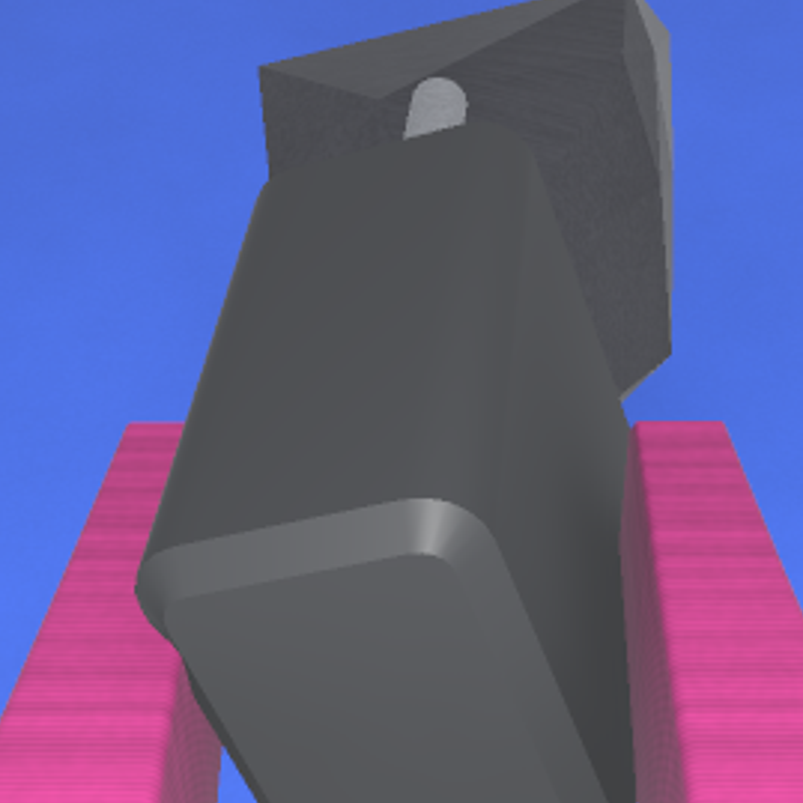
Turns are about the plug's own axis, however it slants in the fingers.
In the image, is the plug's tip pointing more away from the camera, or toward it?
away
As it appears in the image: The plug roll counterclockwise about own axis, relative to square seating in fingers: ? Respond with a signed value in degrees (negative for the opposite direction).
19
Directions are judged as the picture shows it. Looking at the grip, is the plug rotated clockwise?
no
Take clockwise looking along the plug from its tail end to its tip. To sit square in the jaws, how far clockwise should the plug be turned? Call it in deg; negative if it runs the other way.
19
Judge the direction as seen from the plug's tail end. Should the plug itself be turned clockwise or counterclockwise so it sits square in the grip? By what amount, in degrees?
clockwise, 19°
